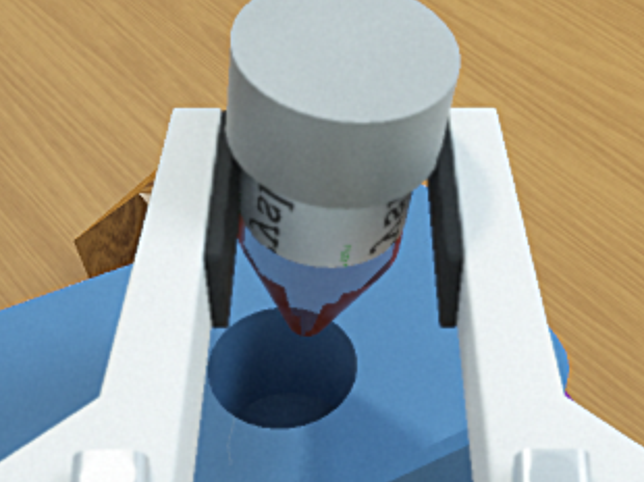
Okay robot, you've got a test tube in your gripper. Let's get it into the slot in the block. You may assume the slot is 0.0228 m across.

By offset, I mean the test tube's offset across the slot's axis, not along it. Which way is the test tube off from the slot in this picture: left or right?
right
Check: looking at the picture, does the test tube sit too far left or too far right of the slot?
Too far right
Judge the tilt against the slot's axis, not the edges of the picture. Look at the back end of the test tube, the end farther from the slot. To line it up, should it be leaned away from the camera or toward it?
Away
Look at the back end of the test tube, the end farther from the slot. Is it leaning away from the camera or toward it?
Toward it
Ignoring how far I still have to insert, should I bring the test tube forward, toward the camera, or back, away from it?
I should bring it forward.
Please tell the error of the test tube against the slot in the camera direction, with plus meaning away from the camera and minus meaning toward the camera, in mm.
+1.4 mm
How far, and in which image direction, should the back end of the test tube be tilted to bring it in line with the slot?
6° to the left
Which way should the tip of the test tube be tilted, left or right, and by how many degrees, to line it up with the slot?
Right, 6 degrees
